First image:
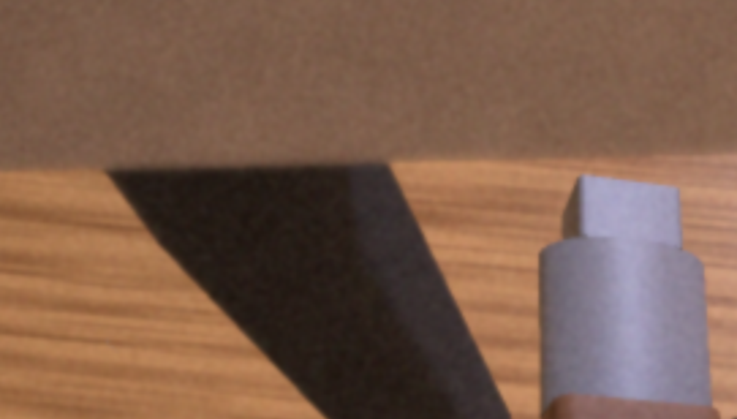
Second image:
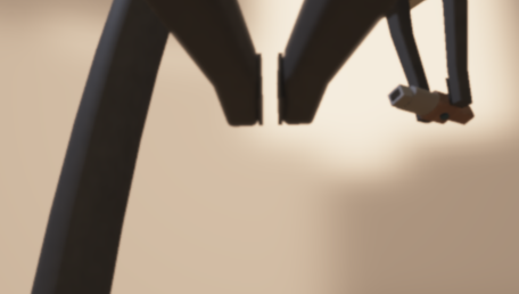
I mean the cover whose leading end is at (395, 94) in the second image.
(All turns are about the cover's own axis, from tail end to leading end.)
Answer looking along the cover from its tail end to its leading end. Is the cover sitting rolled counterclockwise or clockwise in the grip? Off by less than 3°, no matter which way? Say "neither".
clockwise
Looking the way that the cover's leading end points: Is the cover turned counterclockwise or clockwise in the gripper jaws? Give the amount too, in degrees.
15° clockwise
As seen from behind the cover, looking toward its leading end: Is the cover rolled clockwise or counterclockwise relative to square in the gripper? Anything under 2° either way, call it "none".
clockwise
